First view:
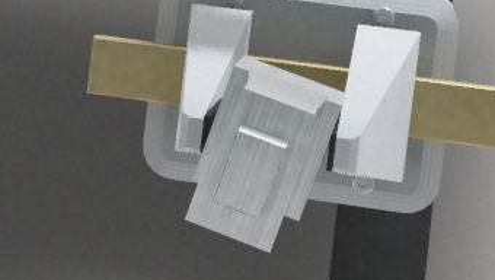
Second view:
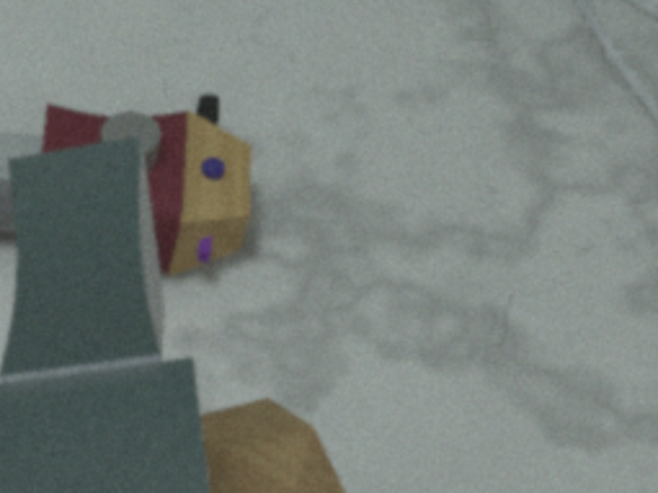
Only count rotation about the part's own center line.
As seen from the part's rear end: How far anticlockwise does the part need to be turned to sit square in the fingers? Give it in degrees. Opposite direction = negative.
-13.2
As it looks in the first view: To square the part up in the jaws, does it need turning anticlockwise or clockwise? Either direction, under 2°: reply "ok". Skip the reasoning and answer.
Anticlockwise
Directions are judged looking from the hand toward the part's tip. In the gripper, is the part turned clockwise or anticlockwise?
Anticlockwise
